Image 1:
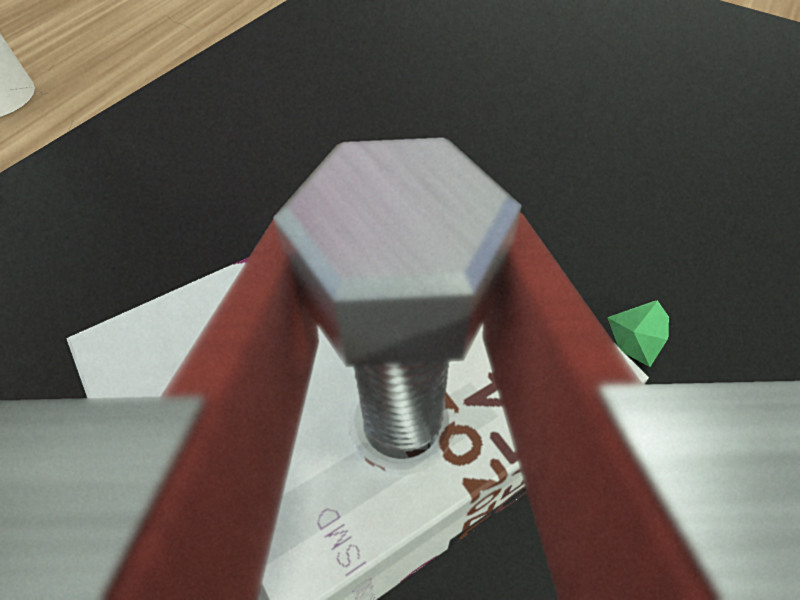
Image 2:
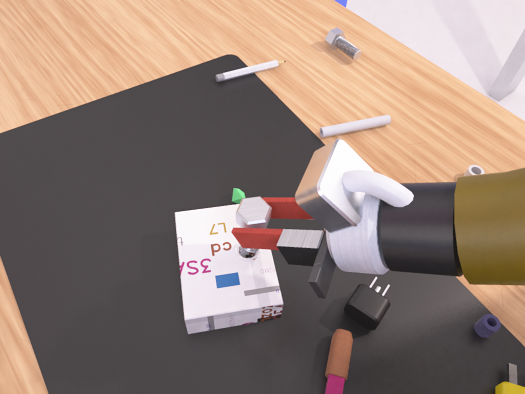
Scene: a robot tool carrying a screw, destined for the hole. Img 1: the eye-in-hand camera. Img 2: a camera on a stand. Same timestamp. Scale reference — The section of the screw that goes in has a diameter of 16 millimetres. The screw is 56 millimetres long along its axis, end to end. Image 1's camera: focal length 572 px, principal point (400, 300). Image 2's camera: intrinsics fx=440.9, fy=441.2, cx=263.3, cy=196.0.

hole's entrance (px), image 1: (401, 417)
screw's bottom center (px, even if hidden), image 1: (402, 413)
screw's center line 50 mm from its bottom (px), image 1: (398, 238)
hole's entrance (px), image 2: (247, 249)
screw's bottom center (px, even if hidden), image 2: (251, 244)
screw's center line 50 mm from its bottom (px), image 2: (253, 213)
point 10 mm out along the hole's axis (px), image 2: (247, 243)
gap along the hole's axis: 10 mm
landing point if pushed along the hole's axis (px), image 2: (251, 250)
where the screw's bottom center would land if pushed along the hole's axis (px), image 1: (402, 434)

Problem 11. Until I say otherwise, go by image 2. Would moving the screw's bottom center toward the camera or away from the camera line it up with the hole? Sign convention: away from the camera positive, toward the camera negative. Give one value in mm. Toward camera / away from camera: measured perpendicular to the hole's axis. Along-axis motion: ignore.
1

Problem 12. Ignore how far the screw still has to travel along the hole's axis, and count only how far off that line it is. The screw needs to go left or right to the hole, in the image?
Left

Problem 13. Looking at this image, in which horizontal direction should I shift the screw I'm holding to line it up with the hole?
To the left.

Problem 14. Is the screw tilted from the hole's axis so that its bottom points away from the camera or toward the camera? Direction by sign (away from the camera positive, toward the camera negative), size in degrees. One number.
1

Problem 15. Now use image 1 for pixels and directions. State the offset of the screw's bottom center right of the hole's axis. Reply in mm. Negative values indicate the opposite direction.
0

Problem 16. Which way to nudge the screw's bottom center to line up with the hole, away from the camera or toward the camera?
away

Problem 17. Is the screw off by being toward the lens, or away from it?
Toward the lens, 4 mm.
